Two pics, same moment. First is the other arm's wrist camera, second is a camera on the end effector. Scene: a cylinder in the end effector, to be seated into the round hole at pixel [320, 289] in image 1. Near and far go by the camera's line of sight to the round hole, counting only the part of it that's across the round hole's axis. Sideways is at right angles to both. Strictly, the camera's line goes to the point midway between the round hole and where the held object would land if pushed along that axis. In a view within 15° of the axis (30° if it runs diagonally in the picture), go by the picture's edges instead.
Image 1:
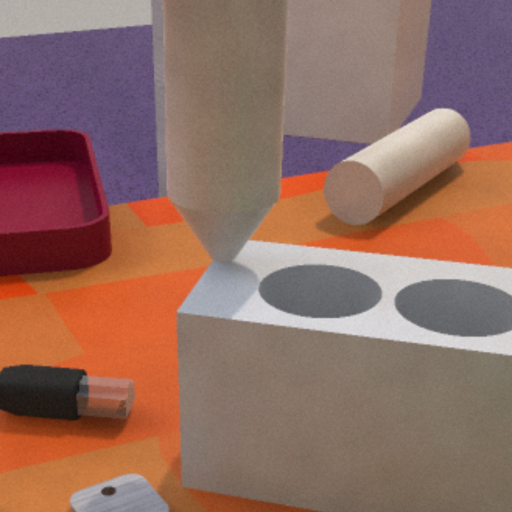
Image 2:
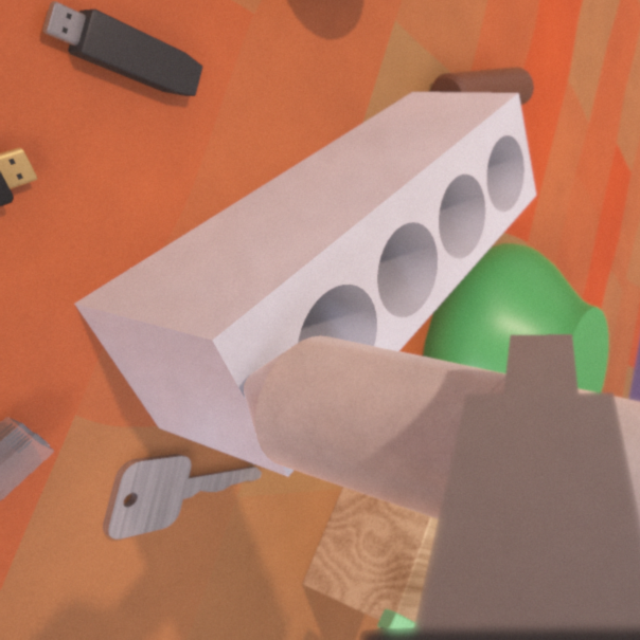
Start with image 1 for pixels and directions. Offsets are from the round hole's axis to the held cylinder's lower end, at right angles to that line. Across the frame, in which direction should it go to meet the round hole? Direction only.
right
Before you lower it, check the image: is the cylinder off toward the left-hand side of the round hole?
Yes
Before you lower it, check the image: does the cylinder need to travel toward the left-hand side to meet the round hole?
No
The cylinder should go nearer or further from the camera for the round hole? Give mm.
Nearer, 16 mm.
